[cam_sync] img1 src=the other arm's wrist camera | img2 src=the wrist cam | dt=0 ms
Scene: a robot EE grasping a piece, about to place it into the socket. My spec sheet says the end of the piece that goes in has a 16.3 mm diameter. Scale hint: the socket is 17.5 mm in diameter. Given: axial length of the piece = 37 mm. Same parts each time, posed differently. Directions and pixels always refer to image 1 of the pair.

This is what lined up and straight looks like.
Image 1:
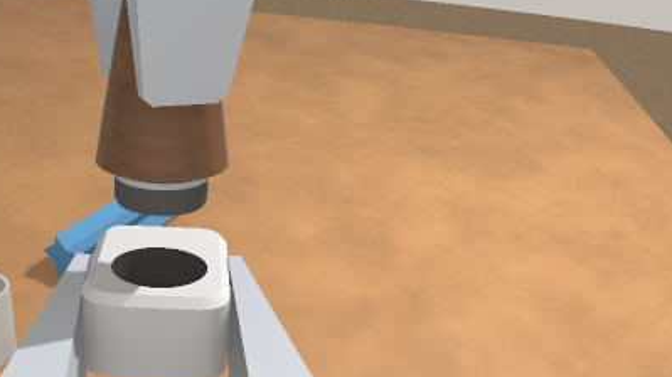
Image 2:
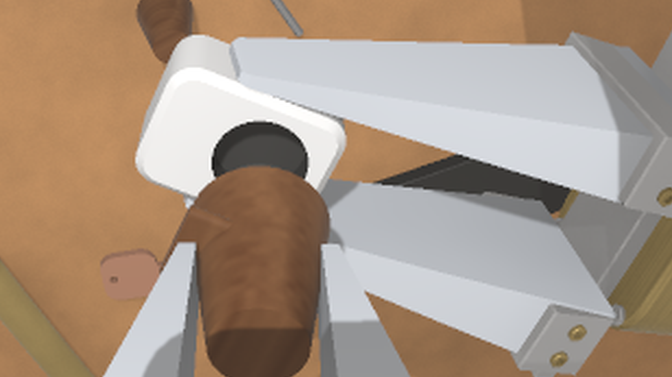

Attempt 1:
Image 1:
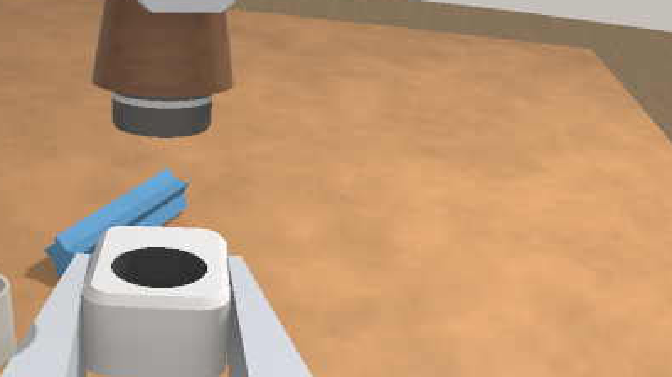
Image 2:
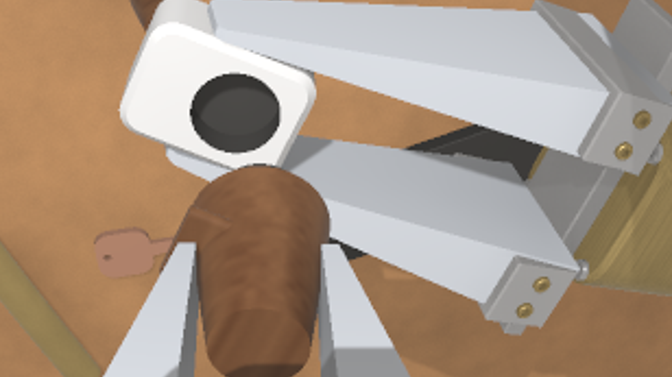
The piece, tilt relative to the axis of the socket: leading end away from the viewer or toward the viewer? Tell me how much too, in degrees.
0.0°
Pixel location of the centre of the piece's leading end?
(161, 125)

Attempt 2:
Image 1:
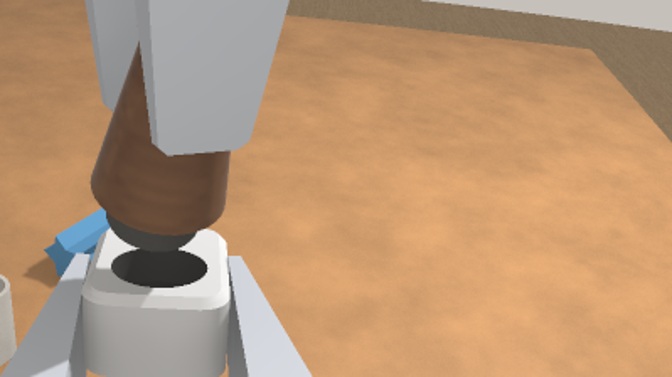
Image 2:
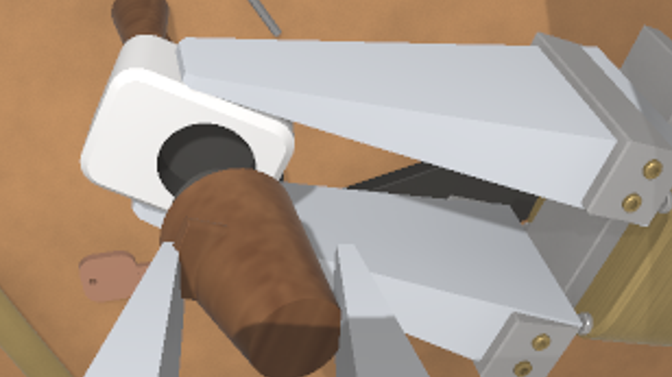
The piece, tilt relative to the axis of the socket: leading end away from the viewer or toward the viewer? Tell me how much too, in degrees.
Away, 18.8°
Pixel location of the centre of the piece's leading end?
(151, 221)

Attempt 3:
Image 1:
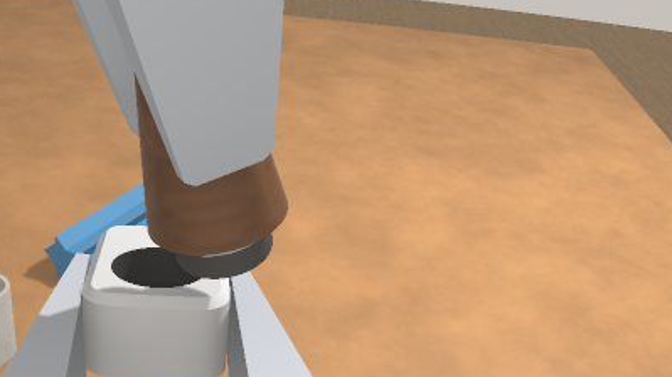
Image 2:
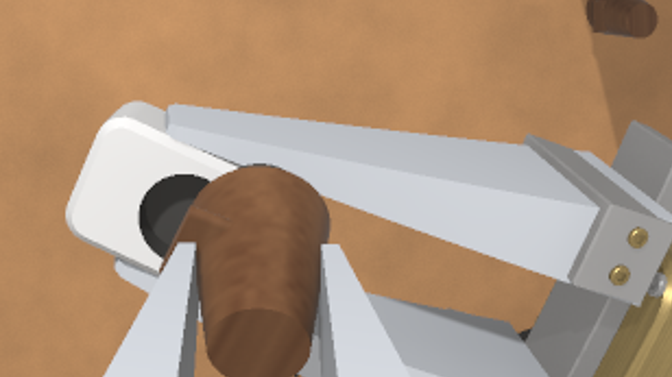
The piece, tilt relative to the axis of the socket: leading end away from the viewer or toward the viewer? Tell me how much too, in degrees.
Away, 9.8°
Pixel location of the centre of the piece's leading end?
(225, 251)
